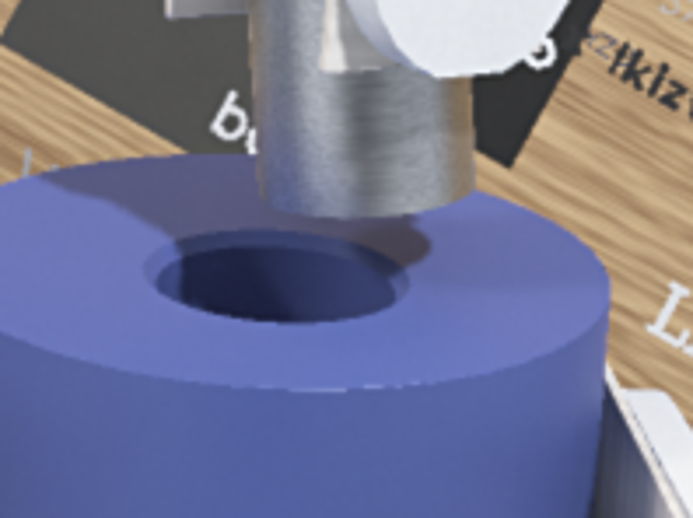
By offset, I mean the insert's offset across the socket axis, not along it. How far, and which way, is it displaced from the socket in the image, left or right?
6.8 mm right
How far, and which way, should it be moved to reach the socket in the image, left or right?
6.8 mm left
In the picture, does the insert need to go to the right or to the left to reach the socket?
It needs to go to the left.
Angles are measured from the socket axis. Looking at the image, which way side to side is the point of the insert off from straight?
Right
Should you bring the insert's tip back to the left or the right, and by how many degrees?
The left, 6.7°
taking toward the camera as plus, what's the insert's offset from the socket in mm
-4.6 mm
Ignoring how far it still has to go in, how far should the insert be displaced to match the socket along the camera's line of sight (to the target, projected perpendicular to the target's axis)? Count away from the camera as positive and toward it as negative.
-4.6 mm
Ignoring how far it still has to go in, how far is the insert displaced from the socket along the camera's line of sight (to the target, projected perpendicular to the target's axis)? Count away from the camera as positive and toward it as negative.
+4.6 mm
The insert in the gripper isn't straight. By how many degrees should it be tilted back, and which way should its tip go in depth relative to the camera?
2.0°, tip away from the camera
